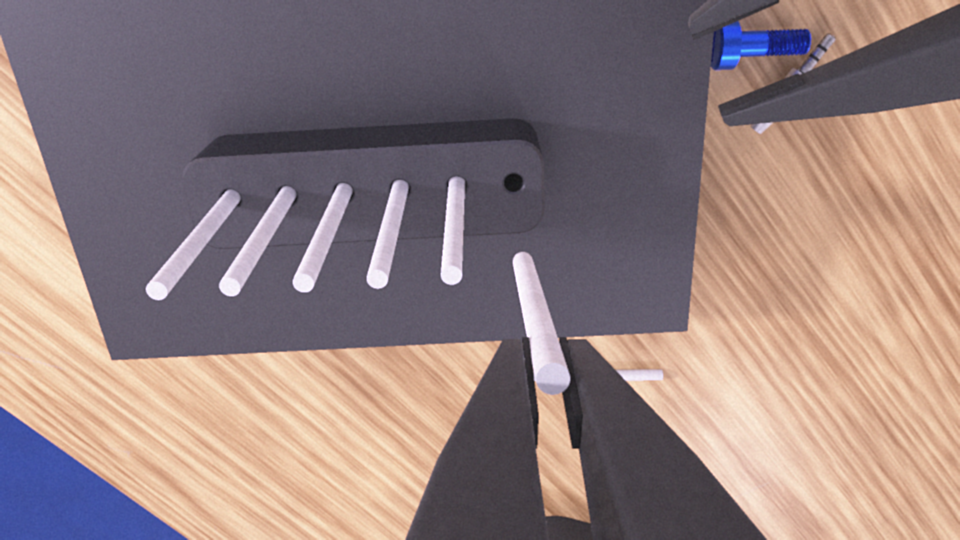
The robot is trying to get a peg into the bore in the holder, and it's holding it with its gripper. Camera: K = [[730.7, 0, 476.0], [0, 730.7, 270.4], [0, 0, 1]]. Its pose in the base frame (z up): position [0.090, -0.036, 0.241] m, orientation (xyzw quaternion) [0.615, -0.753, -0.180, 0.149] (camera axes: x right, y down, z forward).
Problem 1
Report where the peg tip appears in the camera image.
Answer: (522, 261)

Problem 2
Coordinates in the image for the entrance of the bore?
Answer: (513, 183)

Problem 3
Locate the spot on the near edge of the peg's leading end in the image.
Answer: (521, 252)

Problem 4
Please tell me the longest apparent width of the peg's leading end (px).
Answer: 20

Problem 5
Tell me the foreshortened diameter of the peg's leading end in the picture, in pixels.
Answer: 19

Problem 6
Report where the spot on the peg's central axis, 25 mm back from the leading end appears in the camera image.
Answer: (530, 290)

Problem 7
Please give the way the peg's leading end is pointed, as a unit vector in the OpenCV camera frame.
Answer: [0.01, -0.23, 0.97]

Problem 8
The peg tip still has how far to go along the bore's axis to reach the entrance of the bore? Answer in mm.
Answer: 42.9 mm

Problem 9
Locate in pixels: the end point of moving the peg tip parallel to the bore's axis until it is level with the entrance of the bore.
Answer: (513, 190)

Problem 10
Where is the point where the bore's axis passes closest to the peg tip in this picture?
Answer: (523, 253)

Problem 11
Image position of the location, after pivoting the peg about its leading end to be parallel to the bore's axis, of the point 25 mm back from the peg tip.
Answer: (530, 321)

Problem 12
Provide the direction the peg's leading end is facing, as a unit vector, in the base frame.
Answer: [-0.24, 0.04, -0.97]

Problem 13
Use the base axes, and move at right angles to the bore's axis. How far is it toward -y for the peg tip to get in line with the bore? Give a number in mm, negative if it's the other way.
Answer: 0.5

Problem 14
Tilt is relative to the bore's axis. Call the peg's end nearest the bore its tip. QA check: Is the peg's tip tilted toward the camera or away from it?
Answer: The tip is tilted 14° away from the camera.

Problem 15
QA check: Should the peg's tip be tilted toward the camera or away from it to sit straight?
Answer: The tip should be tilted 14° toward the camera.

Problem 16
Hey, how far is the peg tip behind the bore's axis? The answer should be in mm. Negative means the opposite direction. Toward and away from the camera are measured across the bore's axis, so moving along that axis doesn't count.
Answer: 2.0

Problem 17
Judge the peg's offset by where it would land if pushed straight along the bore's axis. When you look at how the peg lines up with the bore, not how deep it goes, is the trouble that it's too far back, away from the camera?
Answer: Yes

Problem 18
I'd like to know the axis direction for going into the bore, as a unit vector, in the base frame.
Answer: [0.00, 0.00, -1.00]
